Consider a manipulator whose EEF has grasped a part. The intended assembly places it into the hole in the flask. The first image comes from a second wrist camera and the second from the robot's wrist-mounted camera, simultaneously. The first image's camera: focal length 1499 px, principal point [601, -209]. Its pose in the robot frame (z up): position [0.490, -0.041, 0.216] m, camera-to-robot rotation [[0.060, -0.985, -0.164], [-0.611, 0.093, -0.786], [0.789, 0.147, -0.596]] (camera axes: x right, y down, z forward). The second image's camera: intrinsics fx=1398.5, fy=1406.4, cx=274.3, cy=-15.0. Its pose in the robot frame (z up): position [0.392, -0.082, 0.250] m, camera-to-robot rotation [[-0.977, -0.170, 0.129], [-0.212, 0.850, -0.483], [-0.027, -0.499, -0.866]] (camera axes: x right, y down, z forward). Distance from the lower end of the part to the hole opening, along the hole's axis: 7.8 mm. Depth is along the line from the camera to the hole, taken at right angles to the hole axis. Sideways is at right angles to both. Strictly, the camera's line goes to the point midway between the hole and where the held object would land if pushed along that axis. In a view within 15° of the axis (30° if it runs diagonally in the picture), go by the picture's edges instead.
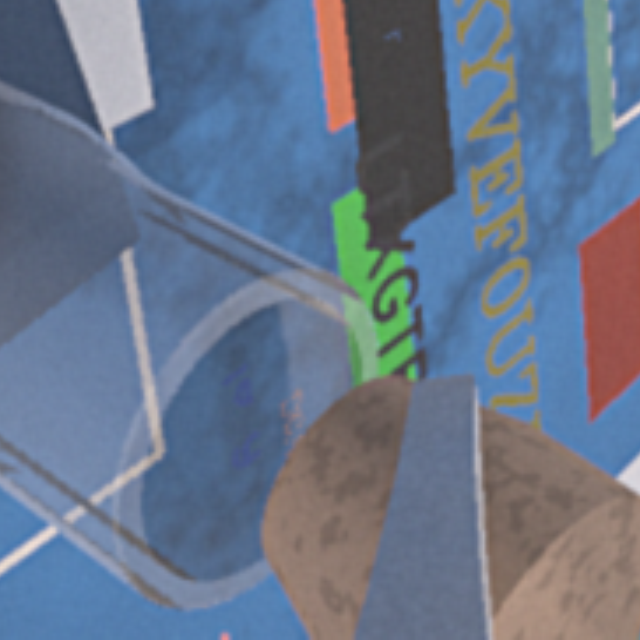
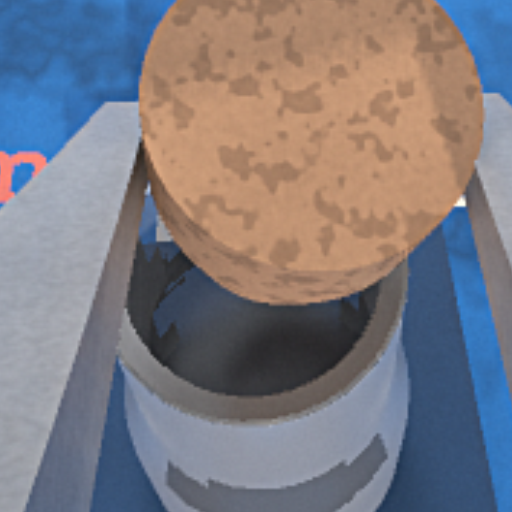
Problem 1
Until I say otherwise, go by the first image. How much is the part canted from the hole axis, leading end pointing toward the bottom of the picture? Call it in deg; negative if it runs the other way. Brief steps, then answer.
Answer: Leading end at [348, 474]
20 mm back along its center line: [504, 608]
If it were straight, that would be at [513, 574]
The difference has a component of 33.3 px toward the bottom of the picture
At about 13.41 px/mm, that's 33.3 / 13.41 = 2.5 mm
Its rear end leans asin(2.5 / 20) = 7° that way, so its leading end points toward the top of the picture
=> -7
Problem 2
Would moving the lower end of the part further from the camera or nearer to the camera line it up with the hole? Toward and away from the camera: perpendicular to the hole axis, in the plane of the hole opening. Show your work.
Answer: The first image: leading end at [348, 474], hole at [259, 437]
The second image: leading end at [278, 201], hole at [251, 263]
Let g be the gap along the axis, d the offset away from the first image's camera, and s the offset downward in the first image
s ≈ -1.2 mm
In the first image it looks 8.7 mm out along the axis: 0.77 g + 0.64 d = 8.7
In the second image it looks 3.3 mm across the axis (right is positive): 0.9 d + 0.44 s = 3.3
Solving: g = 7.8 mm, d = 4.3 mm
=> Nearer
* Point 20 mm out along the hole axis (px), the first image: [414, 533]
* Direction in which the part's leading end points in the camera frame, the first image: [-0.75, -0.28, 0.60]
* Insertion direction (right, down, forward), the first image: [-0.79, -0.15, 0.60]
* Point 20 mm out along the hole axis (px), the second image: [241, 187]
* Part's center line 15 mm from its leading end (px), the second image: [296, 147]
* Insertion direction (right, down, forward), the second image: [0.03, 0.50, 0.87]
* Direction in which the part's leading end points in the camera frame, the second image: [-0.10, 0.44, 0.89]
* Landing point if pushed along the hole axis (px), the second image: [280, 230]
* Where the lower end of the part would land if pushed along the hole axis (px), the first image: [292, 439]
